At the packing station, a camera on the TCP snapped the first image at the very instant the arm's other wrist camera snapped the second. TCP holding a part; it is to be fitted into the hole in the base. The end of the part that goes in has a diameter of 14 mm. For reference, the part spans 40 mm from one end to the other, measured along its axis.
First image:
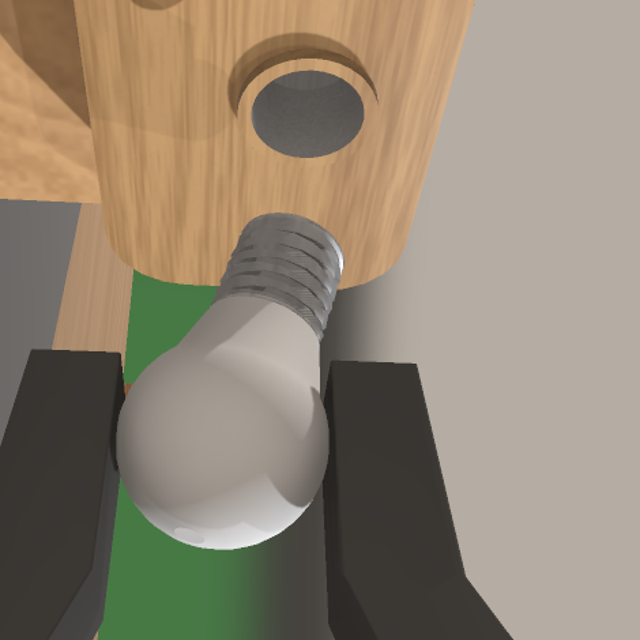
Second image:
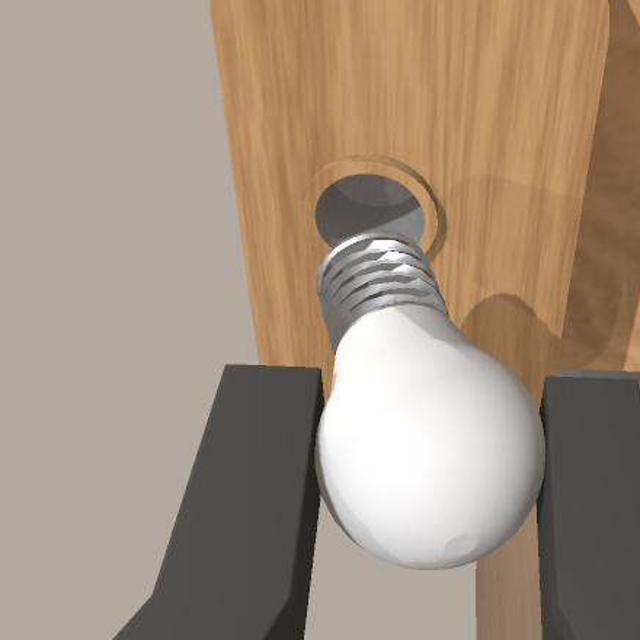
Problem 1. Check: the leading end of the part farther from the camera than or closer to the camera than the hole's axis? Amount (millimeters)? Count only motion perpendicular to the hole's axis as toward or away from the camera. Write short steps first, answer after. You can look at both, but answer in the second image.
The second image: leading end at (372, 274), hole at (369, 220)
The first image: leading end at (292, 249), hole at (307, 116)
Let g be the gap along the axis, d the offset away from the second image's camera, and s the offset to the right in the second image
s ≈ 1.1 mm
In the second image it looks 6.3 mm out along the axis: 0.59 g + 0.81 d - 0.01 s = 6.3
In the first image it looks 16.1 mm out along the axis: 0.67 g - 0.73 d - 0.17 s = 16.1
Solving: g = 18.3 mm, d = -5.5 mm
=> closer, 5.5 mm
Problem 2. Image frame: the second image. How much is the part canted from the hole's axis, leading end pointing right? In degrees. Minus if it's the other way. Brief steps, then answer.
Leading end at (372, 274)
30 mm back along its center line: (433, 461)
If it were straight, that would be at (350, 466)
The difference has a component of 82.2 px right
At about 10.12 px/mm, that's 82.2 / 10.12 = 8.1 mm
Its tail end leans asin(8.1 / 30) = 16° that way, so its leading end points left
=> -16
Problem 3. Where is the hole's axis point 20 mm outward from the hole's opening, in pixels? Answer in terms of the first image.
(310, 231)
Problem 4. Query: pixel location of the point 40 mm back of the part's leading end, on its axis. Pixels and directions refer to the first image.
(190, 532)
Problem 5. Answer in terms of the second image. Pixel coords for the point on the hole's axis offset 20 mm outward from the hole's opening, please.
(358, 316)
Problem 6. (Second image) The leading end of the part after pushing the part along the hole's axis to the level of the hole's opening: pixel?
(381, 187)
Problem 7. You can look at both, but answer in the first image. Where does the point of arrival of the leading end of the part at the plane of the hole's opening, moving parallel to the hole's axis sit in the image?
(291, 146)
